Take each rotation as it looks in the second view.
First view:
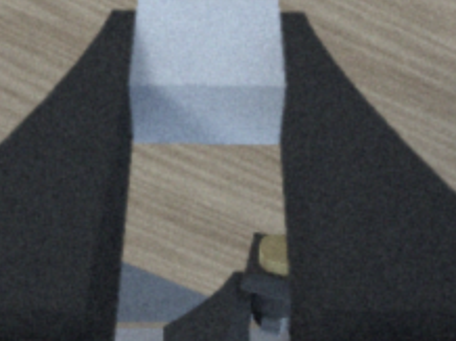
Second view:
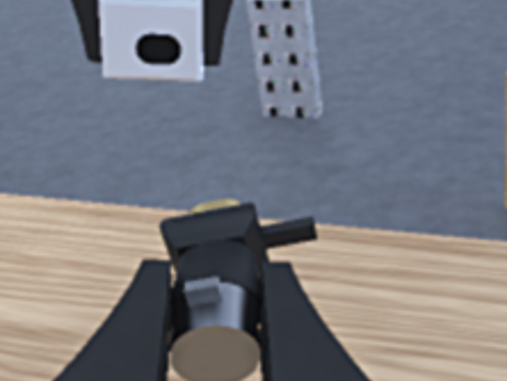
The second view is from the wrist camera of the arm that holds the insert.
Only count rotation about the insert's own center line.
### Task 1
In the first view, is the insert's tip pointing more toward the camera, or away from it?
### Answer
Toward
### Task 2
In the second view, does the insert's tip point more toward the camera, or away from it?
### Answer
Away
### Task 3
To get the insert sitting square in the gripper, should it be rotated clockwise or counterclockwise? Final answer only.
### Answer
Clockwise
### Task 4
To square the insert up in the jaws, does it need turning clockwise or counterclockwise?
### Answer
Clockwise
